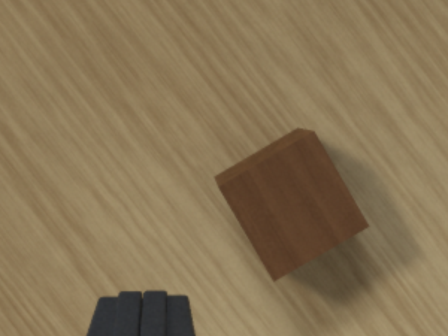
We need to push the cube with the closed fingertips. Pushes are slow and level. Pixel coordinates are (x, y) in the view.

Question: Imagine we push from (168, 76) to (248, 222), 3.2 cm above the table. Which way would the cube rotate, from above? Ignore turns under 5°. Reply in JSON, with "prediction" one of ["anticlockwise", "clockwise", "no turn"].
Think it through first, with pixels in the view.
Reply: In the view, it goes mostly down.
The center of mass is at (286, 199). Projected to the push's height, it's at (290, 203).
The push's line passes left of the center of mass.
Pushing down, left of the center of mass, turns it counterclockwise.
Answer: {"prediction": "anticlockwise"}
